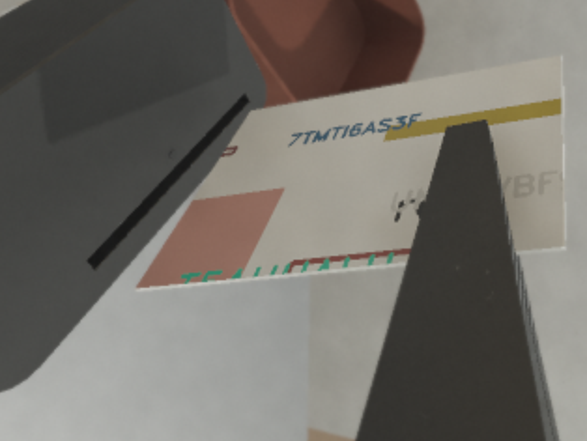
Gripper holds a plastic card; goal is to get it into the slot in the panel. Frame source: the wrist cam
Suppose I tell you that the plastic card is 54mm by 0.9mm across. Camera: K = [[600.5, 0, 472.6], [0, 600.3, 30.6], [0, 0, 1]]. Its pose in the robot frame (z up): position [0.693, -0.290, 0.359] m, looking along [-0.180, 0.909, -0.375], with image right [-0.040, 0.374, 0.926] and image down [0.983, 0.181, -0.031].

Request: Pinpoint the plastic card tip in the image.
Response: [202, 186]
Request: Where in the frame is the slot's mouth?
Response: [181, 168]
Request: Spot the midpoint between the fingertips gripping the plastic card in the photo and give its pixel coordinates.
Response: [473, 138]
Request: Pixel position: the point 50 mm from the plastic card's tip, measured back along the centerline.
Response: [397, 158]
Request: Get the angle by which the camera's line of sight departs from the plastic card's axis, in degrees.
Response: 49.7°
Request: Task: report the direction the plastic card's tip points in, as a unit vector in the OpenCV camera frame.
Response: [-0.95, 0.19, 0.25]
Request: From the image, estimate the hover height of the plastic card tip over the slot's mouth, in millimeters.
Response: 11 mm
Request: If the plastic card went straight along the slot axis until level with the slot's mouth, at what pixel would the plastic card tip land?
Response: [167, 183]
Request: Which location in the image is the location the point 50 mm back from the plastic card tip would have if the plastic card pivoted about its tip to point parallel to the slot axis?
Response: [388, 203]
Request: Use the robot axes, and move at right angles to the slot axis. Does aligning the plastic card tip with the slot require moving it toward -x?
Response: yes
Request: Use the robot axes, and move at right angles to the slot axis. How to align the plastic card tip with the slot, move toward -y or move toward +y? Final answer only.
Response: +y
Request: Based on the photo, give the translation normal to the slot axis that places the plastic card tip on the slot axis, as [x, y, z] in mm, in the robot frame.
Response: [-3.5, 3.5, 0.0]
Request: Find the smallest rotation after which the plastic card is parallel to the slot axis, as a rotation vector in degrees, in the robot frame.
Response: [5, 10, 0]
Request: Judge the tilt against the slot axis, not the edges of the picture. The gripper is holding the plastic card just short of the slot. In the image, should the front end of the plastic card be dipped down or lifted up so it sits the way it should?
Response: up
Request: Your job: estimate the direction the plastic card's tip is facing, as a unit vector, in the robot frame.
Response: [0.18, -0.09, -0.98]
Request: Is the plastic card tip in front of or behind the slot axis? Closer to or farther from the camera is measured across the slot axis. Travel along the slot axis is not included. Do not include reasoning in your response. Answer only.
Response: in front
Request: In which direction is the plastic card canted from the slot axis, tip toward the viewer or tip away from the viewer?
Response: toward
